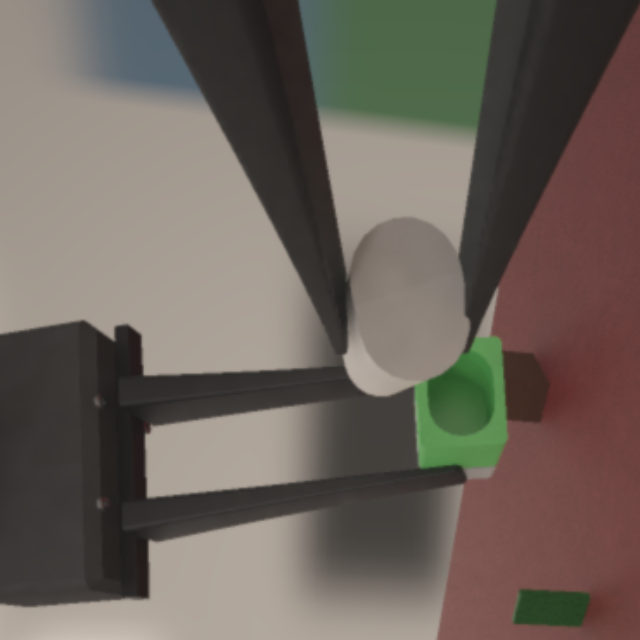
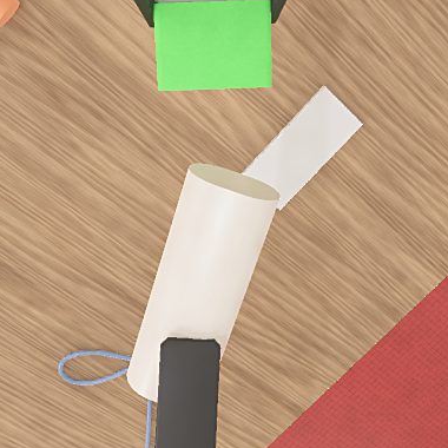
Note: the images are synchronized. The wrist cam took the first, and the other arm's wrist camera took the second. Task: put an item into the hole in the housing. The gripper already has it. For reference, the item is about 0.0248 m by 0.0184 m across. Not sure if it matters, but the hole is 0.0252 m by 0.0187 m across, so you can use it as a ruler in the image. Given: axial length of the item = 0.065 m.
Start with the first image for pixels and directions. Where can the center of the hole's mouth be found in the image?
(460, 391)

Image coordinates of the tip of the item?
(378, 344)

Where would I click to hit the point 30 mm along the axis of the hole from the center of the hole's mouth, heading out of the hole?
(469, 343)

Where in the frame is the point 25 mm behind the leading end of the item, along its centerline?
(387, 331)

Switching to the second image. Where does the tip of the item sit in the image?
(234, 181)

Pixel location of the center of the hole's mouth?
(215, 88)

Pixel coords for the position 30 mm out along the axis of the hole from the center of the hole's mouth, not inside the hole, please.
(219, 189)

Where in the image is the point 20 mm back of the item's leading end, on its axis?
(212, 249)

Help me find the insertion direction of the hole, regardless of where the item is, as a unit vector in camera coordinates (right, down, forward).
[-0.03, -0.98, -0.20]

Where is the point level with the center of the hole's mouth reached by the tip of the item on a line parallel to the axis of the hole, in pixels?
(231, 88)

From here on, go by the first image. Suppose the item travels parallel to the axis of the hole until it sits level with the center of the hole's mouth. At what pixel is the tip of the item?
(382, 381)

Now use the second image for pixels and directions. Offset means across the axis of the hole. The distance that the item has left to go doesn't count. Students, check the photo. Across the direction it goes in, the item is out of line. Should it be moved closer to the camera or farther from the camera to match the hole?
Farther

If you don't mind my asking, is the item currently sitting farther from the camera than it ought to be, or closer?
closer

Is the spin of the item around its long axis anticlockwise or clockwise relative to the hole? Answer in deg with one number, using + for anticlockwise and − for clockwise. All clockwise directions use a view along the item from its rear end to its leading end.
10

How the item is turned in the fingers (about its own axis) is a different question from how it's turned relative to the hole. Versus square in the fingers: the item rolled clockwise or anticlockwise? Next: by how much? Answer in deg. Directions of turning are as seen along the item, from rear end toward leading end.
11° anticlockwise

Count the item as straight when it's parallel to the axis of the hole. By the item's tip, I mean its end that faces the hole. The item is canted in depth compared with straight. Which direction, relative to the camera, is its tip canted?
Toward the camera

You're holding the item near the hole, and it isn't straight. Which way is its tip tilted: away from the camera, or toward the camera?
toward

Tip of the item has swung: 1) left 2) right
2
